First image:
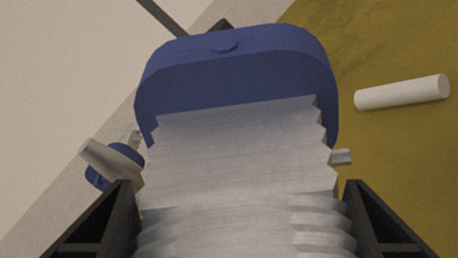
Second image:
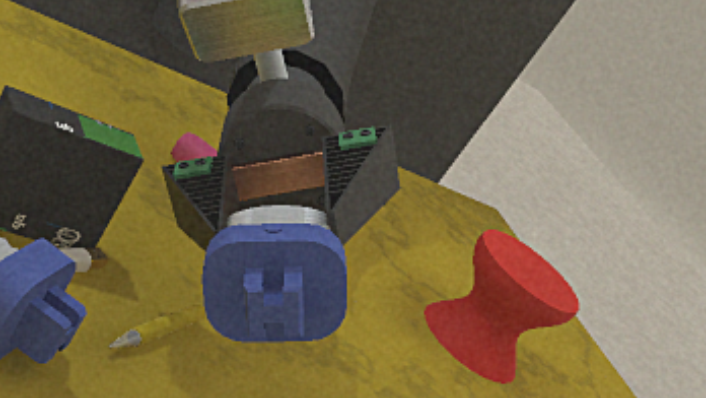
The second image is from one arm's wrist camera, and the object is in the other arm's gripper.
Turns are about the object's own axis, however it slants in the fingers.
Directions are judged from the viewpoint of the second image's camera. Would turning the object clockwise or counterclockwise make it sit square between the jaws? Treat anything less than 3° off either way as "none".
counterclockwise
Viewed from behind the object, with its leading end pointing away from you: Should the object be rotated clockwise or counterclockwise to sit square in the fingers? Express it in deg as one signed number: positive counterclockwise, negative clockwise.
-9
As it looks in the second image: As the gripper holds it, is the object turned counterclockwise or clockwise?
clockwise
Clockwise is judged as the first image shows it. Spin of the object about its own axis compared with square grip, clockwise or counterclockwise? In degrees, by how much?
counterclockwise, 9°
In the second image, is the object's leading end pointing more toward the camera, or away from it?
toward
